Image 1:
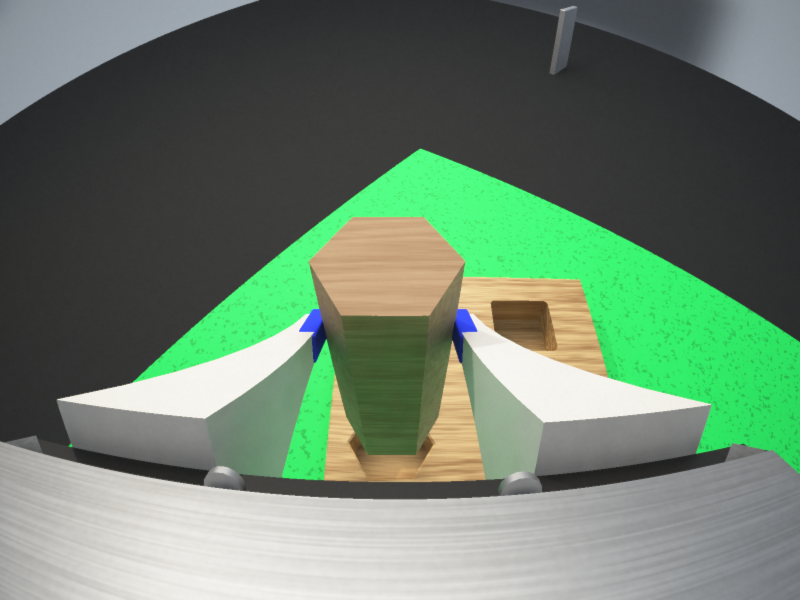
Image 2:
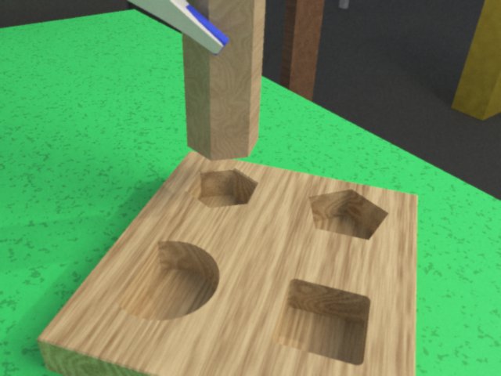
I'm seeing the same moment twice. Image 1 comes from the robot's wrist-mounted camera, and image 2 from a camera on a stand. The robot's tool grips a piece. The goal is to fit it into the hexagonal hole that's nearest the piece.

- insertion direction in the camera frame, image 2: [-0.04, 0.81, 0.58]
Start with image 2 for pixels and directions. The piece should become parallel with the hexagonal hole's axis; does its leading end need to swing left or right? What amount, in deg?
0.0 degrees
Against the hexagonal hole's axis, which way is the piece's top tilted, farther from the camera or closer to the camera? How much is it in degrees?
0.0 degrees
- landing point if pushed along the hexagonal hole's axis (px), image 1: (393, 442)
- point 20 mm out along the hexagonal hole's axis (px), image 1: (390, 428)
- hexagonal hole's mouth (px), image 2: (222, 186)
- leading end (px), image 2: (223, 142)
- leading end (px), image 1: (392, 417)
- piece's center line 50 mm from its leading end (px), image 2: (223, 55)
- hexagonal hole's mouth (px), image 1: (391, 443)
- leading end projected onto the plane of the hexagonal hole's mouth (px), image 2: (223, 187)
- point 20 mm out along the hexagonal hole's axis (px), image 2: (222, 158)
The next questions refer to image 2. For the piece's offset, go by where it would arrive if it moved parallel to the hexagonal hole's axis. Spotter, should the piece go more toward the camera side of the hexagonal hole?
No
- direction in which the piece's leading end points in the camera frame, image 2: [-0.04, 0.81, 0.58]
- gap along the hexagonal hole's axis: 0.031 m
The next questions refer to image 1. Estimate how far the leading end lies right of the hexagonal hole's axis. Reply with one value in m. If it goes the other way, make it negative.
+0.001
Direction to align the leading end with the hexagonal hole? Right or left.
left
